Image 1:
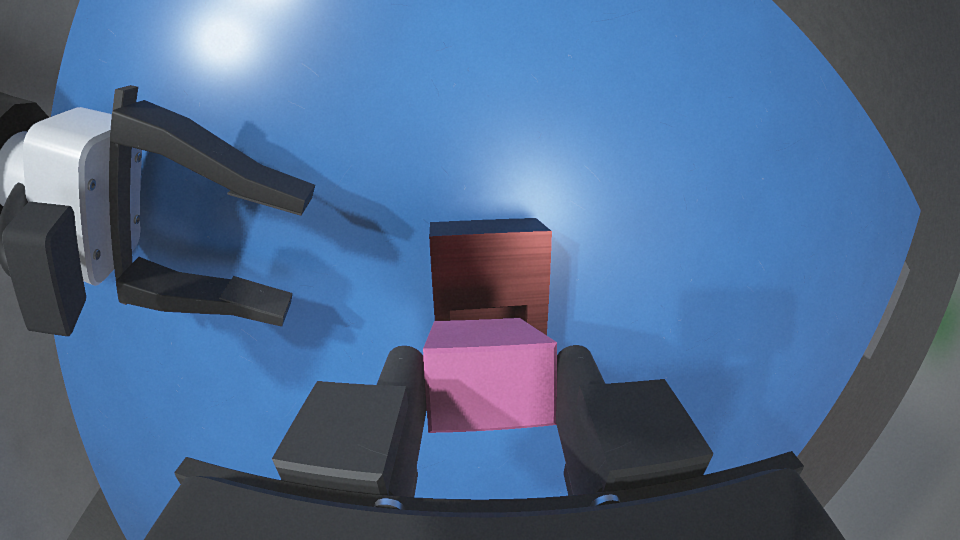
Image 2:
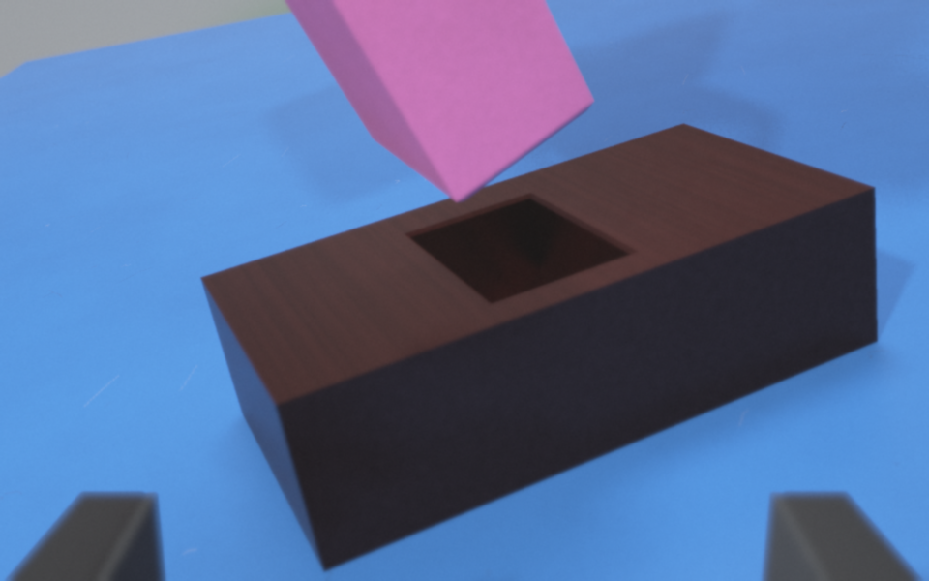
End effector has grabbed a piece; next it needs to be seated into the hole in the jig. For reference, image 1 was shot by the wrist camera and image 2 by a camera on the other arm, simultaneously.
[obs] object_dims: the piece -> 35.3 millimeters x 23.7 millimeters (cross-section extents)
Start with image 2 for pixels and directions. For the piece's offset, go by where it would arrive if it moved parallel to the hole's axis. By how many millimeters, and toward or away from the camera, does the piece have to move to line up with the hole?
9.0 mm away from the camera.
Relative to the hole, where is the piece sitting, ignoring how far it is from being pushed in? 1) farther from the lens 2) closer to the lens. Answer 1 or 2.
2
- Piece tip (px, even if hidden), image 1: (477, 347)
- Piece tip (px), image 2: (477, 127)
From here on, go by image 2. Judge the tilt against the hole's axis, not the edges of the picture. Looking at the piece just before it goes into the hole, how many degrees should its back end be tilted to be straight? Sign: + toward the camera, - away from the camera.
-9.3°
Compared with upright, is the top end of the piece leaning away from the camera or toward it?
toward
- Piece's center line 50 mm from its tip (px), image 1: (488, 379)
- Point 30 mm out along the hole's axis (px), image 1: (498, 366)
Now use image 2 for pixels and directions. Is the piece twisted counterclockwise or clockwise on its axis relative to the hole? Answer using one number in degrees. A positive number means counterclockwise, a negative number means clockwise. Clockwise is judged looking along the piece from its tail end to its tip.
-1.1
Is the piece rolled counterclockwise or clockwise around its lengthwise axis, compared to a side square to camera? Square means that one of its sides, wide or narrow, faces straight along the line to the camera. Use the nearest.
Counterclockwise
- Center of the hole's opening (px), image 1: (488, 331)
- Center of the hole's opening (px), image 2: (513, 242)
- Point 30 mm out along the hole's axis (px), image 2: (483, 66)
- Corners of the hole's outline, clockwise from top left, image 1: (449, 311), (526, 306), (524, 350), (452, 355)
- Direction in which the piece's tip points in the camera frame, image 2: [0.46, 0.72, 0.52]
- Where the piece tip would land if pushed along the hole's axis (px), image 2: (502, 266)
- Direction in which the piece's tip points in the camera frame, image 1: [-0.07, 0.01, 1.00]
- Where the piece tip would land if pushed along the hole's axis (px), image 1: (472, 322)
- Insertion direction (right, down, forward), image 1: [-0.11, -0.33, 0.94]
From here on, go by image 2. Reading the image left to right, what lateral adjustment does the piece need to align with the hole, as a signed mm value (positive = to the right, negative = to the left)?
+2.4 mm
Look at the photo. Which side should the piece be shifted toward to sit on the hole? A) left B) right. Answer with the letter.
B
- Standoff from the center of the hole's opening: 23.0 mm
